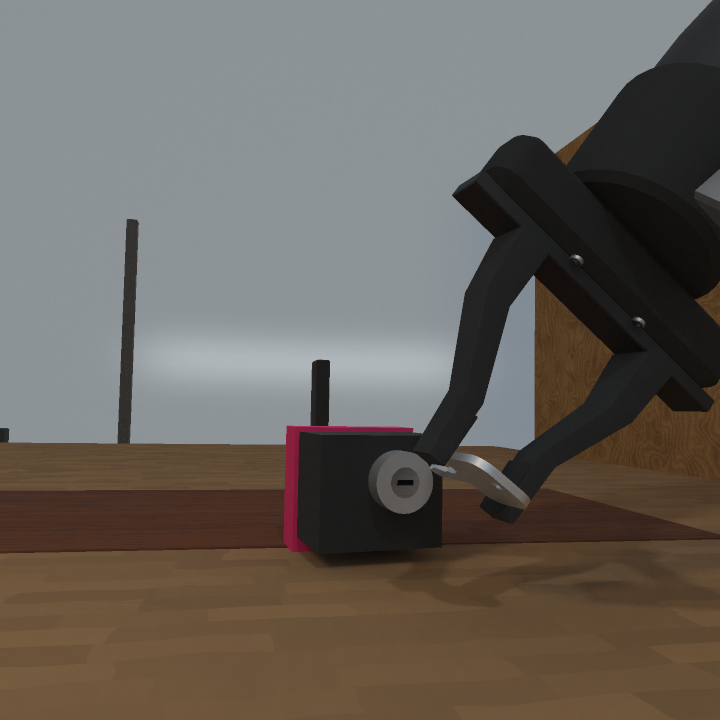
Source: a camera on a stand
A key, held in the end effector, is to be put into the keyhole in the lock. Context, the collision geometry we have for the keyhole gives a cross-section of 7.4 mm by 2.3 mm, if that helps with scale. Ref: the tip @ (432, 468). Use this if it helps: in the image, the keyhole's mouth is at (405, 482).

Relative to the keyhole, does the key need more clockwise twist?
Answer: No.
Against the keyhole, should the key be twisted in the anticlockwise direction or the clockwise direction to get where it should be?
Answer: anticlockwise
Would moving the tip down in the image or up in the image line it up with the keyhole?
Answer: down
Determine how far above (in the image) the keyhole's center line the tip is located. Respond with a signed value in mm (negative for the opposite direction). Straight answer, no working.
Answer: +8.3
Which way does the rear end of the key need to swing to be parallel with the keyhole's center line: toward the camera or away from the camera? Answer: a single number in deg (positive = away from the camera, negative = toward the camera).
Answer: 0
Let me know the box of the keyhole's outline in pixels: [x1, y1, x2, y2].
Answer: [397, 479, 413, 485]
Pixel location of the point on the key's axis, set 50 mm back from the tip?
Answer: (501, 483)
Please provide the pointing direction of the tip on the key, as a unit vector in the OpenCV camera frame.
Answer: [-0.33, 0.05, 0.94]
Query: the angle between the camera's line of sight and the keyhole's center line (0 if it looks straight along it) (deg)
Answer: 24 deg
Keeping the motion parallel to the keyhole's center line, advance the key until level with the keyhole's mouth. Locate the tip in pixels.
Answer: (405, 462)
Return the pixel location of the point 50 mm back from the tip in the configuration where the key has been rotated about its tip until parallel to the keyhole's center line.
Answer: (501, 483)
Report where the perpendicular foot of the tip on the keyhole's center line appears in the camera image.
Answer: (432, 490)
